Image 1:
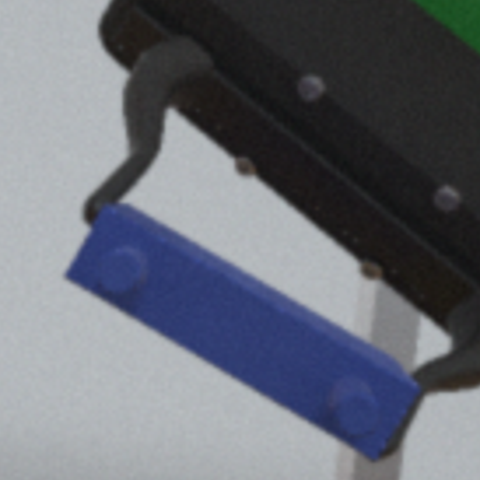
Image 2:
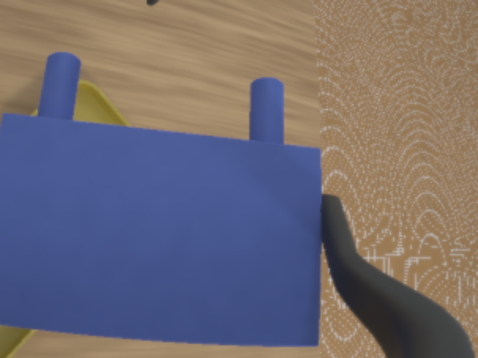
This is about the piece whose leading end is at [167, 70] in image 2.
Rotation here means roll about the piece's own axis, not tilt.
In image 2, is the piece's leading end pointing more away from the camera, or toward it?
away
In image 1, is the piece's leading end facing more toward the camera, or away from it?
toward
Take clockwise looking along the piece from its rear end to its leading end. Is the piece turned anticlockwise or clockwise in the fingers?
clockwise
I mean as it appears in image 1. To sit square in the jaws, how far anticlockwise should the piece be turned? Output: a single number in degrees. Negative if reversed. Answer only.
-10
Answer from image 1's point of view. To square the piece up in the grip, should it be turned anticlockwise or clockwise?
clockwise
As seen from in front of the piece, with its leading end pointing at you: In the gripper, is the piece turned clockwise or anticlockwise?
anticlockwise
